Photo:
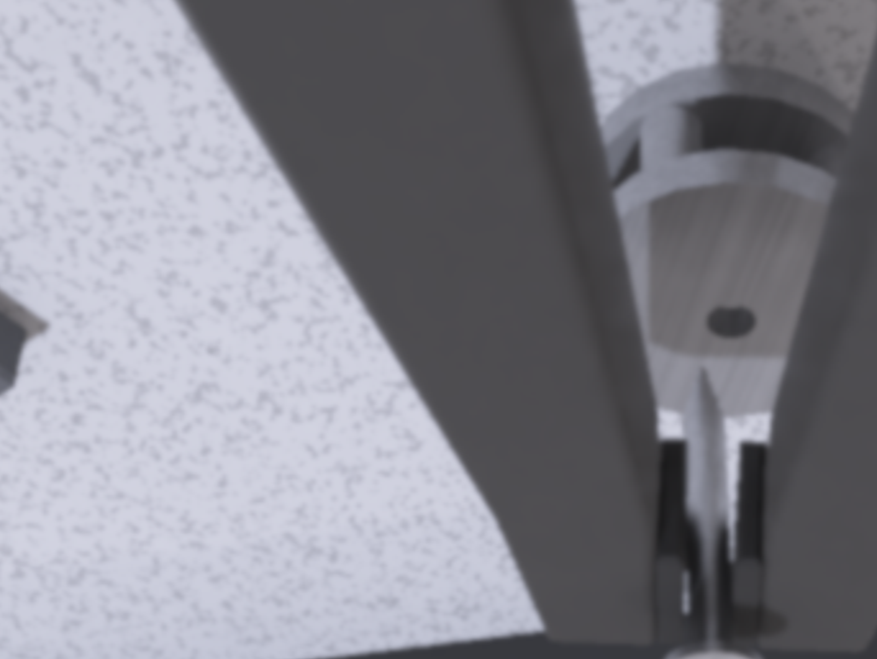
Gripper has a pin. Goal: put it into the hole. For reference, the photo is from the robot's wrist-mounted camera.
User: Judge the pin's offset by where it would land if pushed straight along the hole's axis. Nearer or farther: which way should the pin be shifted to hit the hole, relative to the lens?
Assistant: Farther
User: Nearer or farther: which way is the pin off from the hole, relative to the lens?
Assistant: Nearer
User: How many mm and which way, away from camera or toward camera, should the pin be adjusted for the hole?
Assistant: 1 mm away from the camera.
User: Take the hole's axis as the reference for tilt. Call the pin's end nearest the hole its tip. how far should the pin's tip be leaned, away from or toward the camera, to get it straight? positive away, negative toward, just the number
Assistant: +3°
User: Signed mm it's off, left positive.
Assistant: 2 mm
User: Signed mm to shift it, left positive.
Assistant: -2 mm
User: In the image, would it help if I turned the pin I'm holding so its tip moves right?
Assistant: Yes
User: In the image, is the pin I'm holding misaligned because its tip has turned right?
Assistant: No
